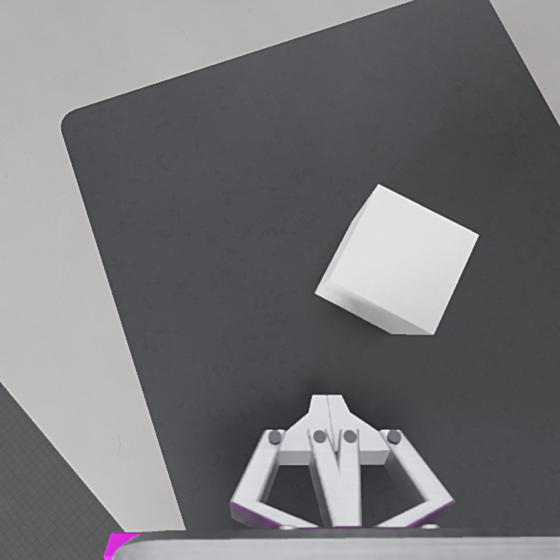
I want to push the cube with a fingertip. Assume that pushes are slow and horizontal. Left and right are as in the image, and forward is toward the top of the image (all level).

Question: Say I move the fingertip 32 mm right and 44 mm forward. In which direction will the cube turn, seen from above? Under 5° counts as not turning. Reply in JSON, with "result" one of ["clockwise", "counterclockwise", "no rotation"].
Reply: {"result": "counterclockwise"}

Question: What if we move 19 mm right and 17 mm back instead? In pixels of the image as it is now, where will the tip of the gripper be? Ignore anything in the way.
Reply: (375, 448)

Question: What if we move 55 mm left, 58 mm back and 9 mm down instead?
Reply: (184, 553)

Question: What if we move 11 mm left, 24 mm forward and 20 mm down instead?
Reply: (294, 339)

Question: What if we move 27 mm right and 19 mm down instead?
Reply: (378, 393)

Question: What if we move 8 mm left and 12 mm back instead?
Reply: (305, 436)

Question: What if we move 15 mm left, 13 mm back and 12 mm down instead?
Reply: (285, 428)
